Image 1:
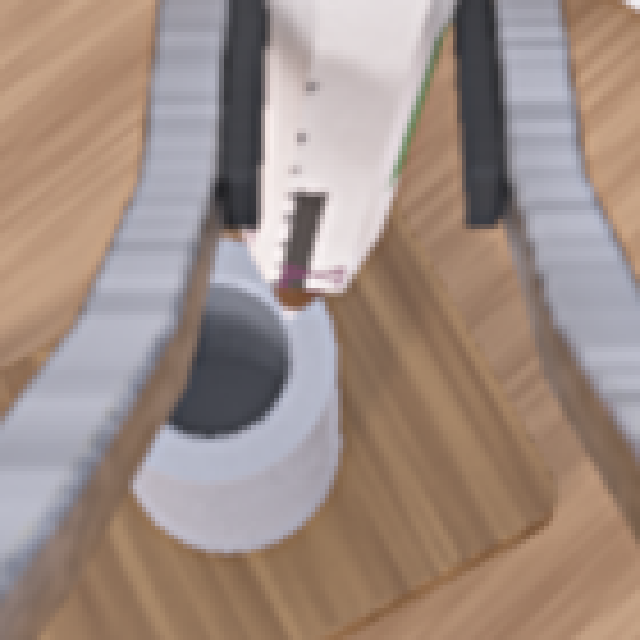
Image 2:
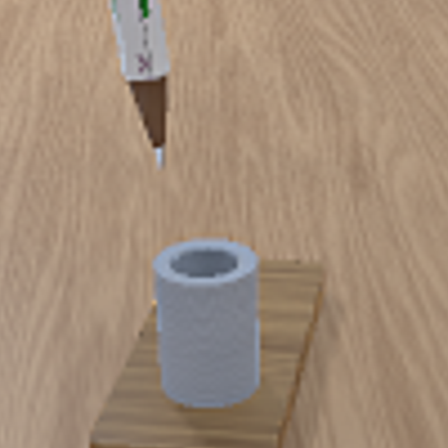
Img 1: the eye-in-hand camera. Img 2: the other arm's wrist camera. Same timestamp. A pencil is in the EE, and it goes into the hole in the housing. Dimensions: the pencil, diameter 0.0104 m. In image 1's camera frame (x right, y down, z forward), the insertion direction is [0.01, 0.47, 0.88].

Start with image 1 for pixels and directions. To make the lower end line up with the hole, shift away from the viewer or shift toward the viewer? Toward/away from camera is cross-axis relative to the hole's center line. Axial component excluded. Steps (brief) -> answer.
Image 1: lower end at [289, 311], hole at [212, 357]
Image 2: lower end at [162, 167], hole at [205, 261]
Let g be the gap along the axis, d the offset away from image 1's camera, and s the offset to the right in image 1
s ≈ 7.5 mm
In image 1 it looks 2.0 mm out along the axis: 0.29 g + 0.95 d - 0.06 s = 2.0
In image 2 it looks 20.9 mm out along the axis: 0.9 g - 0.21 d - 0.39 s = 20.9
Solving: g = 25.3 mm, d = -5.1 mm
So: away

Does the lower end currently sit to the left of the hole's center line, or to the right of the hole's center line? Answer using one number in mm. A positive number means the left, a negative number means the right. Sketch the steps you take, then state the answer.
Lower end at [289, 311], hole at [212, 357]
Gap along the axis ≈ 25.3 mm
Pushed straight in, it lands at [299, 394]
Its miss has a component of 79.1 px to the right
Scale that way ≈ 10.5 px/mm
Offset = 79.1 / 10.5 = 7.5 mm
So: -7.5

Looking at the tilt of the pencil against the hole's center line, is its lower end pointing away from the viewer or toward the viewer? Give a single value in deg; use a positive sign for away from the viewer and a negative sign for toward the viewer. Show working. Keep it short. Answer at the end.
Lower end at [289, 311]
50 mm back along its center line: [340, 91]
If it were straight, that would be at [261, 57]
The difference has a component of 45.7 px toward the viewer
At about 14.94 px/mm, that's 45.7 / 14.94 = 3.1 mm
Its back end leans asin(3.1 / 50) = 4° that way, so its lower end points away from the viewer
So: +4

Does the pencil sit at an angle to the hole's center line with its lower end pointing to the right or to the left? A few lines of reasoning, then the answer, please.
Lower end at [289, 311]
50 mm back along its center line: [340, 91]
If it were straight, that would be at [261, 57]
The difference has a component of 71.1 px to the right
At about 16.39 px/mm, that's 71.1 / 16.39 = 4.3 mm
Its back end leans asin(4.3 / 50) = 5° that way, so its lower end points to the left
So: left
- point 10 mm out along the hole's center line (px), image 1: [204, 325]
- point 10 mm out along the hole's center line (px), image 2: [203, 221]
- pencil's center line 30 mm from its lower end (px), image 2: [141, 39]
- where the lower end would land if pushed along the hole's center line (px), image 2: [169, 270]
